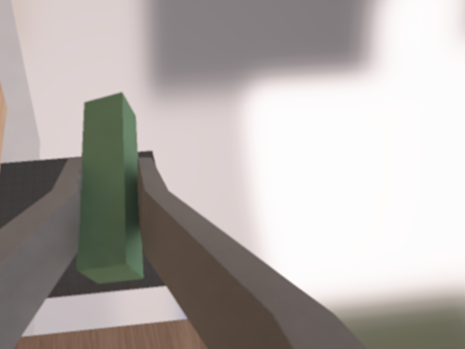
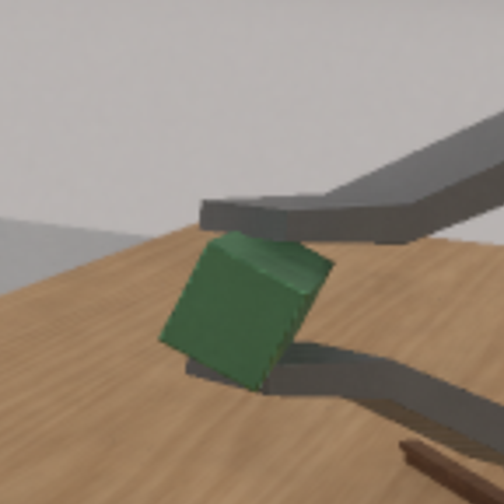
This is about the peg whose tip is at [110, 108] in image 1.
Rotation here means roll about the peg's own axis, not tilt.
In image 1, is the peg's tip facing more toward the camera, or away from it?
Away
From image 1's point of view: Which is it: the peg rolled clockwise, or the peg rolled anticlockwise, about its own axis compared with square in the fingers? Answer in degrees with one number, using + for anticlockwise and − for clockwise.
22.1
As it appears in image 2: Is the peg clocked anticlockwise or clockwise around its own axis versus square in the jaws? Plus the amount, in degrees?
Clockwise, 22.1°
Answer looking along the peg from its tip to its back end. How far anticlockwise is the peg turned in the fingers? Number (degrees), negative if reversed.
-22.1
